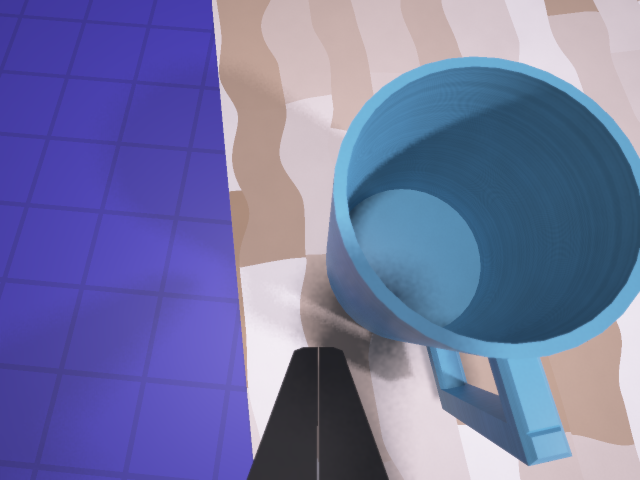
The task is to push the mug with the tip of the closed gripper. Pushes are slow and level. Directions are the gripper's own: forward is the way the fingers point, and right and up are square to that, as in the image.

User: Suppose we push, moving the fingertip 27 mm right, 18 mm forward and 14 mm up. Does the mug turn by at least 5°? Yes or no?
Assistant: No

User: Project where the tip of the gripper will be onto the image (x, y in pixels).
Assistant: [394, 283]
